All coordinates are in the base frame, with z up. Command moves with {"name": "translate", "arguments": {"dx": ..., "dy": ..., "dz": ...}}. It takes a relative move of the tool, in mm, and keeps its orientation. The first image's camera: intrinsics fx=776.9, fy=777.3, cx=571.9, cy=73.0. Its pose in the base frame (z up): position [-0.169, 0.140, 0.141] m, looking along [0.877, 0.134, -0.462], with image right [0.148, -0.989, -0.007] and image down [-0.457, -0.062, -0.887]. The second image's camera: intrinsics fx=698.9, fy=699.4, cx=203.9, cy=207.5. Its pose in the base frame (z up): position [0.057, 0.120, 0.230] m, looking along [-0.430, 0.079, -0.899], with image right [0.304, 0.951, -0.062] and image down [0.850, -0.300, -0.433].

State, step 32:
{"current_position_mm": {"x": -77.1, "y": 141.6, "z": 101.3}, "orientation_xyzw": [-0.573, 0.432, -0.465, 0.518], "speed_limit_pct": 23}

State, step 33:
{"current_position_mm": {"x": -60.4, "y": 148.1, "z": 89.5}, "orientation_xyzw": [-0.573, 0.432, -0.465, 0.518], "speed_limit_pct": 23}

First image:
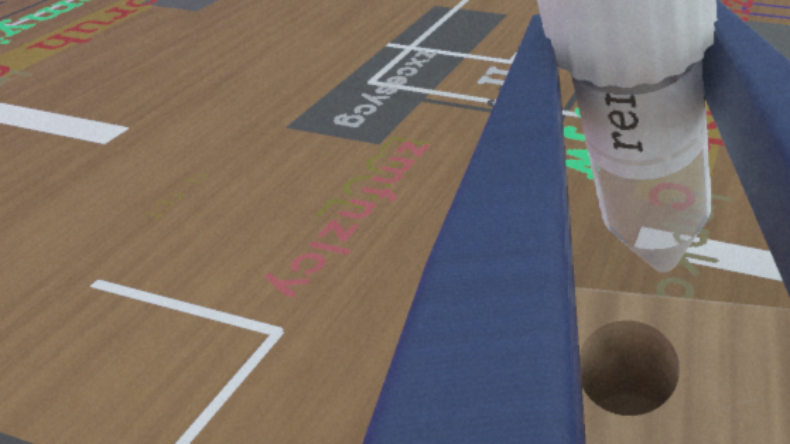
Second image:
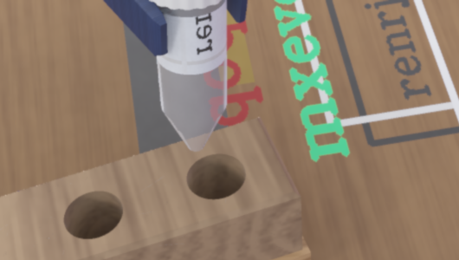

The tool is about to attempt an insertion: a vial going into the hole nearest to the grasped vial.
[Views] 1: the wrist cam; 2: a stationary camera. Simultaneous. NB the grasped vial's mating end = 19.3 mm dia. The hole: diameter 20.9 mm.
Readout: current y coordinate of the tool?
148.1 mm

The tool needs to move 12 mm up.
{"name": "translate", "arguments": {"dx": 0.0, "dy": 0.0, "dz": 12.0}}
